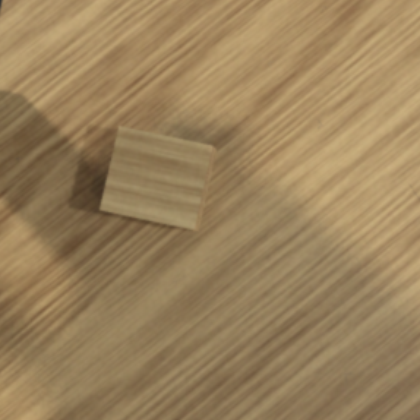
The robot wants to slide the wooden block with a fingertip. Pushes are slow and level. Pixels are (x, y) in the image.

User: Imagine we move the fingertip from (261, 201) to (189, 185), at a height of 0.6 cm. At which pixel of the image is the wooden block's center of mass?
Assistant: (159, 179)

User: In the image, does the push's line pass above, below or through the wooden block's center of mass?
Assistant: Through it

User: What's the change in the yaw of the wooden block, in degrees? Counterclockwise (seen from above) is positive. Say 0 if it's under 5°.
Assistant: 0
